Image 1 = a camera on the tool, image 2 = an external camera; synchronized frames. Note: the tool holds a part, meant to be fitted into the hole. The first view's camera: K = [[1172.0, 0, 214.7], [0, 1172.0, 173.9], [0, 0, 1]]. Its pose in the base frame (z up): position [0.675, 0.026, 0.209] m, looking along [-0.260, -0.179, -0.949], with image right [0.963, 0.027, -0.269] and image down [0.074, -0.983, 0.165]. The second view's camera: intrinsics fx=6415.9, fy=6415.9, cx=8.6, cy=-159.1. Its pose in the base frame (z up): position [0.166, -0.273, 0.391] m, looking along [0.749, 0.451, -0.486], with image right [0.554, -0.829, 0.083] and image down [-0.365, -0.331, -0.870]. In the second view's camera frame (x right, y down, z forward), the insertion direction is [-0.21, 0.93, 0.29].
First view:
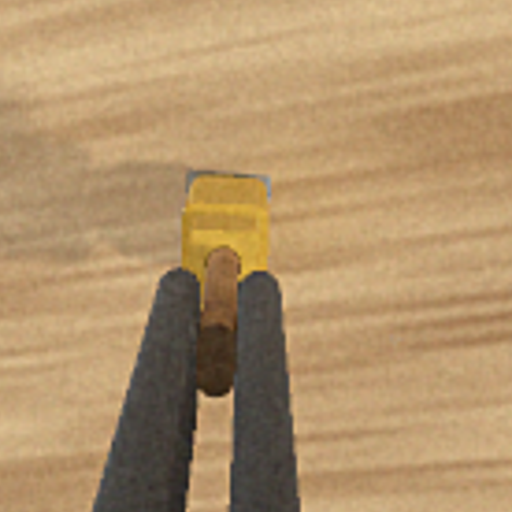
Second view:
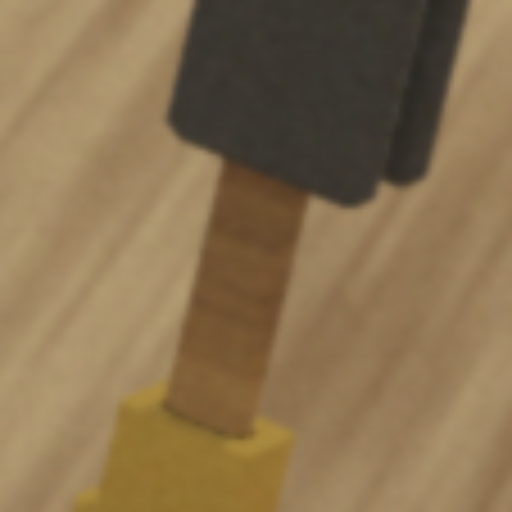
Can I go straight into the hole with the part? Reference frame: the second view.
Yes. It's lined up and straight, so slide it straight in.
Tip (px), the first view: (222, 278)
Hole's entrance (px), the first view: (222, 278)
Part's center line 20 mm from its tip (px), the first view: (219, 315)
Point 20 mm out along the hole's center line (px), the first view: (219, 315)
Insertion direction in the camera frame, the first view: [0.03, -0.18, 0.98]
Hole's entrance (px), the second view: (208, 417)
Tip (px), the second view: (208, 415)
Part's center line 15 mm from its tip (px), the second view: (242, 276)
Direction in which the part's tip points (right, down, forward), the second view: [-0.21, 0.93, 0.29]
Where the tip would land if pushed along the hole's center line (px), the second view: (207, 417)
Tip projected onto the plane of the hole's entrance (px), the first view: (222, 277)
